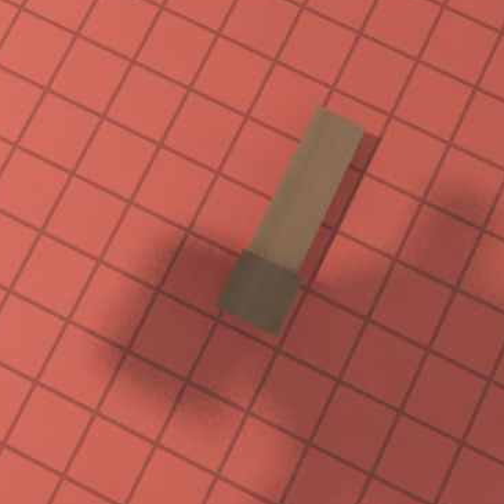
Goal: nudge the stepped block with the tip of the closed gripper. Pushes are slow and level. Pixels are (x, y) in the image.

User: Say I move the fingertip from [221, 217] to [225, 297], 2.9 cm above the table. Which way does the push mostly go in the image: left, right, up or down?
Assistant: down

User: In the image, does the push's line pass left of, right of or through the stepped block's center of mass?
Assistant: Left of it

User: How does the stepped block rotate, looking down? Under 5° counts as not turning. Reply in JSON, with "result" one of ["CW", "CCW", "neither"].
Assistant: {"result": "CCW"}
